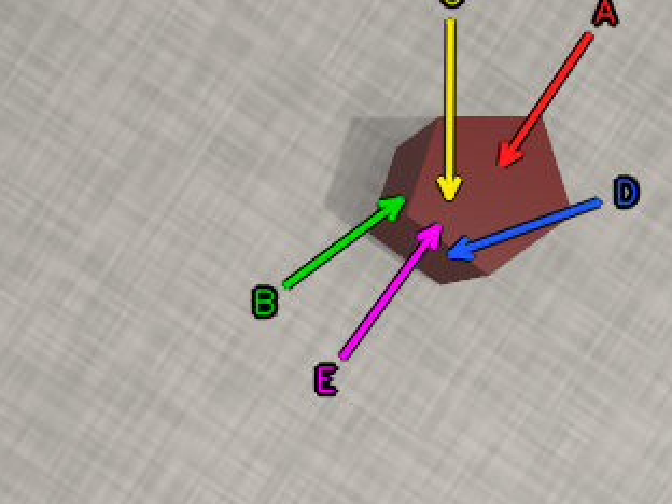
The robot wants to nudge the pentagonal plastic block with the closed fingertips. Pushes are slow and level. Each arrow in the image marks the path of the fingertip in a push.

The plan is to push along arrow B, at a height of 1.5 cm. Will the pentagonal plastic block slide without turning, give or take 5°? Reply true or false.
false
